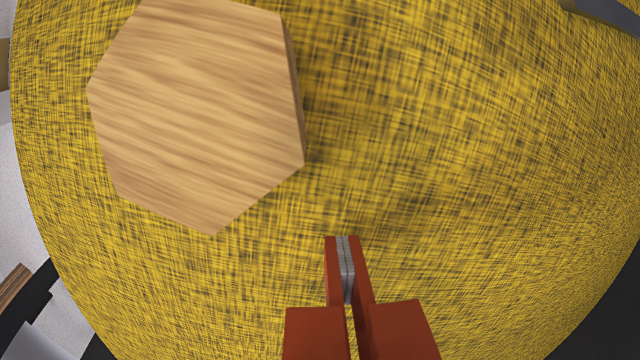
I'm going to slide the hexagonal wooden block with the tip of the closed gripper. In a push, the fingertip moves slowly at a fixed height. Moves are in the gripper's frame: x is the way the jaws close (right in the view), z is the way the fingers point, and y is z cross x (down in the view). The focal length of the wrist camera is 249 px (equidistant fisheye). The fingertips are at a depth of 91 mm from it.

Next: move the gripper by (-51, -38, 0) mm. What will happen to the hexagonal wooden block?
It slides, and turns clockwise by about 35° (seen from above).

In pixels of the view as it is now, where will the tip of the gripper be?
(188, 157)

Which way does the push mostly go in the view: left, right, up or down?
left

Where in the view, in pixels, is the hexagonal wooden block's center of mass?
(197, 108)
